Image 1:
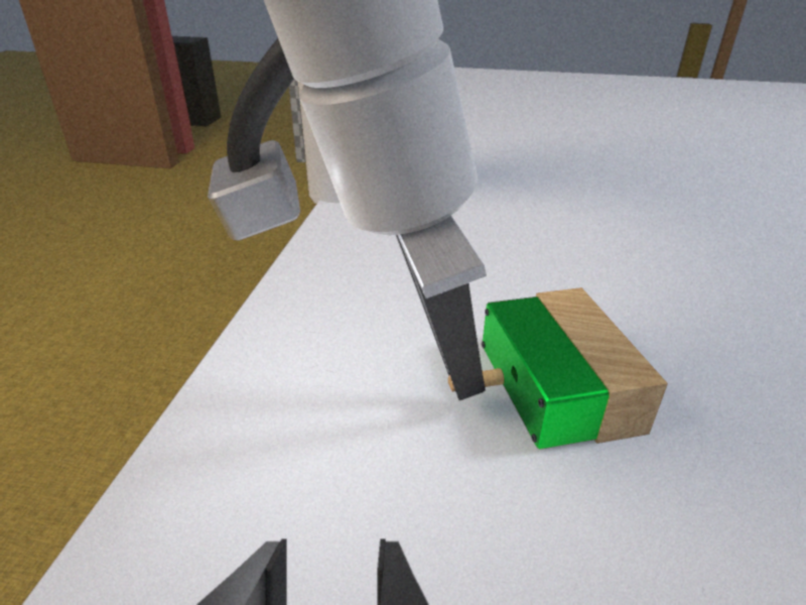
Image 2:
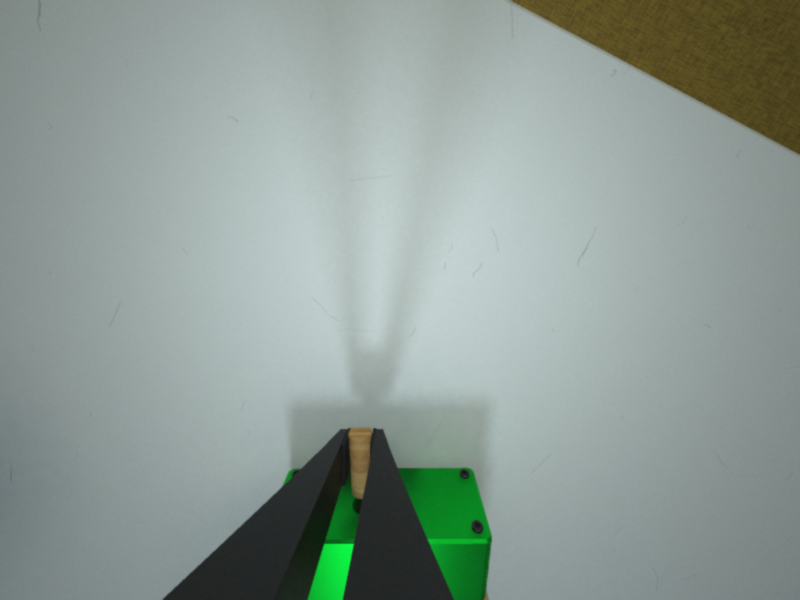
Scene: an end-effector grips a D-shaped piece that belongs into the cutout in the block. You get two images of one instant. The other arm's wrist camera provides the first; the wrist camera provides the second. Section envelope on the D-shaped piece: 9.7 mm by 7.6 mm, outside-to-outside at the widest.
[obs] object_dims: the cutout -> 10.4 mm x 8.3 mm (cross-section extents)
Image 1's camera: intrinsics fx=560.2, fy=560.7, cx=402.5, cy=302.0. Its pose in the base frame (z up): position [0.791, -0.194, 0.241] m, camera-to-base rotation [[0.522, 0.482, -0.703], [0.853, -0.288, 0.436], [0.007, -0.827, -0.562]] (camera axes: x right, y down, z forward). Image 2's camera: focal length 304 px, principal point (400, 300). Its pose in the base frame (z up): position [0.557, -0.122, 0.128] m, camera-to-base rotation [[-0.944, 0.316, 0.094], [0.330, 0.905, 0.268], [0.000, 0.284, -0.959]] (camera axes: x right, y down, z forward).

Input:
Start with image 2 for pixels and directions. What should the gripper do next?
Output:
It's lined up and straight, so push it straight in.
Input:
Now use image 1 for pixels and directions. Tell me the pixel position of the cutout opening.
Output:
(514, 374)
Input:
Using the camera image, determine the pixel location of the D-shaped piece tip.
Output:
(501, 376)
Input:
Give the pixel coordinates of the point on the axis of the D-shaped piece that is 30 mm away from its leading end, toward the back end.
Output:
(451, 383)
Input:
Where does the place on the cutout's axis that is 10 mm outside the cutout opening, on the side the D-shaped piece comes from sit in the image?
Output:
(498, 376)
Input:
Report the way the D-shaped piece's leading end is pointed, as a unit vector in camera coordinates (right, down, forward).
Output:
[0.98, -0.11, 0.18]
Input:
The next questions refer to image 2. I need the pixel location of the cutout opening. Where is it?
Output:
(363, 504)
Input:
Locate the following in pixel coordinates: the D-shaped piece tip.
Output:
(362, 489)
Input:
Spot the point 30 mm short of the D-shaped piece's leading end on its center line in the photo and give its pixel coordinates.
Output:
(360, 433)
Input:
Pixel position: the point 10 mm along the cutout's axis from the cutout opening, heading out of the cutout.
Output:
(363, 486)
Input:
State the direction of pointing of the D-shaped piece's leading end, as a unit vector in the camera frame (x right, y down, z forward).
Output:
[0.00, 0.96, 0.28]
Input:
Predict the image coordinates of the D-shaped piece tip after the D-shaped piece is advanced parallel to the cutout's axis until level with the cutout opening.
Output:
(363, 503)
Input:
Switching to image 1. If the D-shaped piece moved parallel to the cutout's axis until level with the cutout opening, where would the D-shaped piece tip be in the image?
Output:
(514, 374)
